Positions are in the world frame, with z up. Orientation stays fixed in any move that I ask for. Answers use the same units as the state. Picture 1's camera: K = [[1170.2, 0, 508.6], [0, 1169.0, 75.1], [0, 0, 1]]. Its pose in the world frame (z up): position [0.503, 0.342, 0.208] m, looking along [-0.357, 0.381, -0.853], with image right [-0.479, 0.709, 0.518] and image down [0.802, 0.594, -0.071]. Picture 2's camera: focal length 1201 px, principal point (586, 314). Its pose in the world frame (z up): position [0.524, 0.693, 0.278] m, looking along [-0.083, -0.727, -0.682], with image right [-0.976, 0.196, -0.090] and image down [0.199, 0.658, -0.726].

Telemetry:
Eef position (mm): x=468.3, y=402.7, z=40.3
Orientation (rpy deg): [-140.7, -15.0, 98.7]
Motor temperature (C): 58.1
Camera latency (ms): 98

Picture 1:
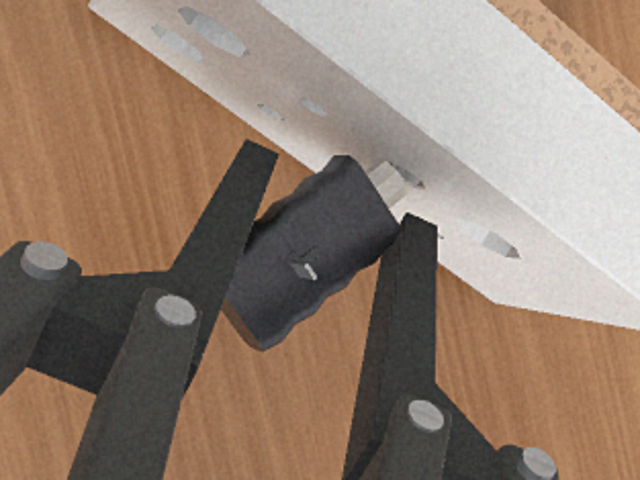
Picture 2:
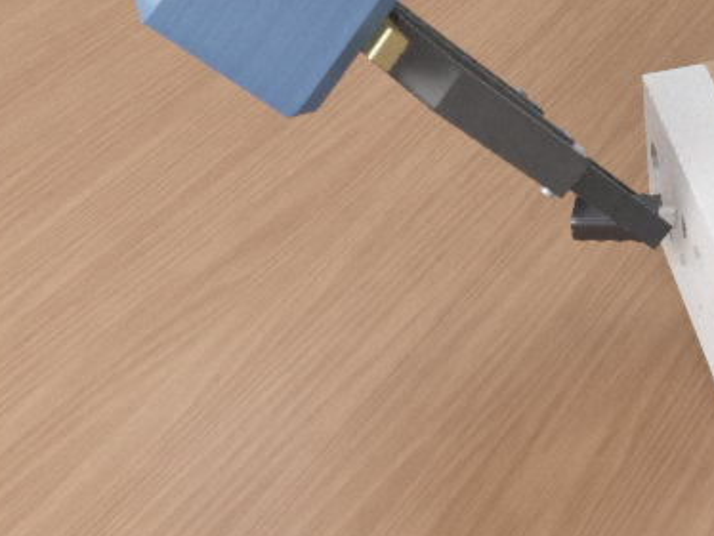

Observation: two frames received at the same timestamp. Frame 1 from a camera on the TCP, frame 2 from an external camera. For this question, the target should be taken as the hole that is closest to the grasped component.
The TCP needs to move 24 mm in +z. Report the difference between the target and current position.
x=0.0, y=0.0, z=24.0
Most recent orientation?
[-140.7, -15.0, 98.7]
